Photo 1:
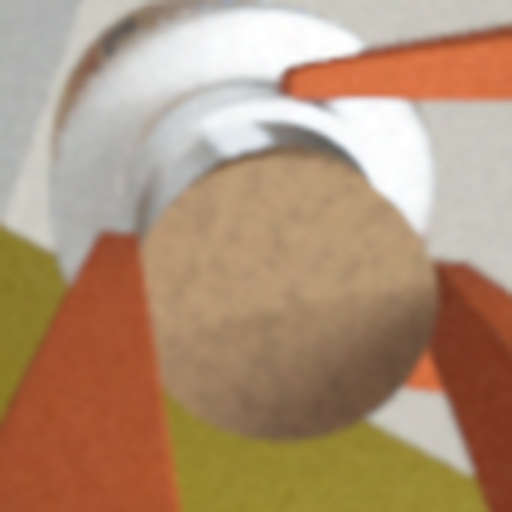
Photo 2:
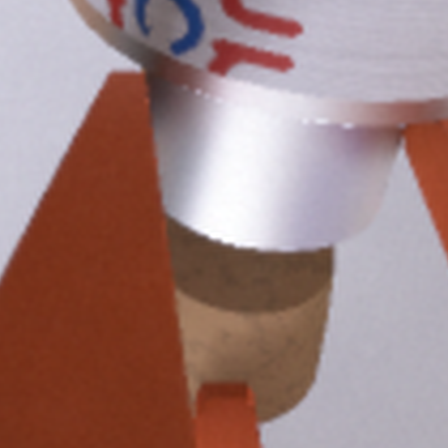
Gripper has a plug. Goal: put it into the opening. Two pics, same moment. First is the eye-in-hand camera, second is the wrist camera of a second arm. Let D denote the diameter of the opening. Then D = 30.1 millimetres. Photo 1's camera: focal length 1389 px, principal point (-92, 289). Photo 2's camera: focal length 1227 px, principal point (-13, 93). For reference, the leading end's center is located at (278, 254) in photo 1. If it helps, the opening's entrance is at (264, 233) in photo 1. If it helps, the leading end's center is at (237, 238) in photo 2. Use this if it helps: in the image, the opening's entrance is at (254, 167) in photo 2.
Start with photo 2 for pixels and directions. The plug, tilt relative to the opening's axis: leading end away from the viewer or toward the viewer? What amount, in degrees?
toward, 7.8°
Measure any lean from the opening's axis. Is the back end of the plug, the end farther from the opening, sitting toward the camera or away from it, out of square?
Away from it
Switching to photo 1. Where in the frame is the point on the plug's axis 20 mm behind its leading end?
(279, 296)
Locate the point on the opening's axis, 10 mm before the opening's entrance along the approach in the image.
(275, 250)
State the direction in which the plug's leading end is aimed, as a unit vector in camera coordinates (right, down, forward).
[0.24, -0.25, 0.94]
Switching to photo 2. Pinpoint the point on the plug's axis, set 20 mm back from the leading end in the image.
(216, 328)
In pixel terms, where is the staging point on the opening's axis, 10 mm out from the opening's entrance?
(240, 225)
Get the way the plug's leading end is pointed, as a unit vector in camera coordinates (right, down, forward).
[0.03, -0.75, -0.66]
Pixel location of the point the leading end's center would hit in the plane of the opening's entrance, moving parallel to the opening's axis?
(254, 167)
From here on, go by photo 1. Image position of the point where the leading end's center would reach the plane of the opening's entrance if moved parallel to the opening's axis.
(264, 233)
